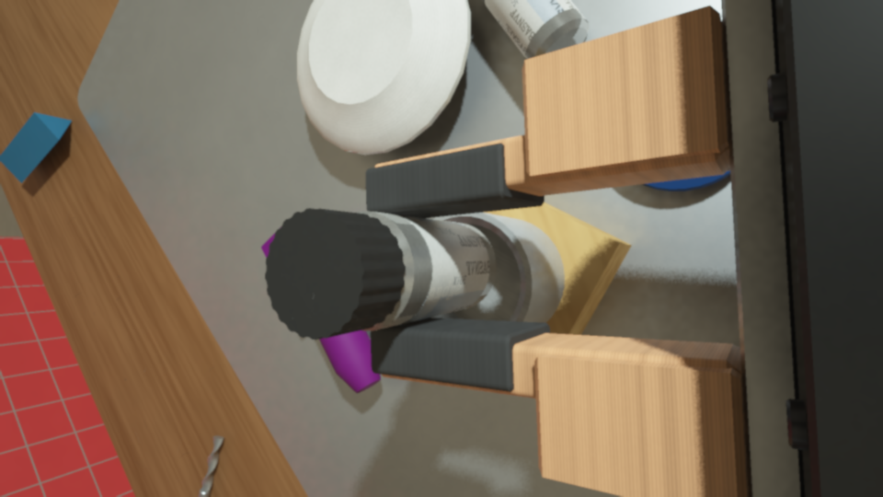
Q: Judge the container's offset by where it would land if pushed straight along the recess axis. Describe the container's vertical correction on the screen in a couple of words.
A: Move it down

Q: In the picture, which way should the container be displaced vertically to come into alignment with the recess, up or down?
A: Down

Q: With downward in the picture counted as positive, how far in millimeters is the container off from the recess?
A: -4 mm
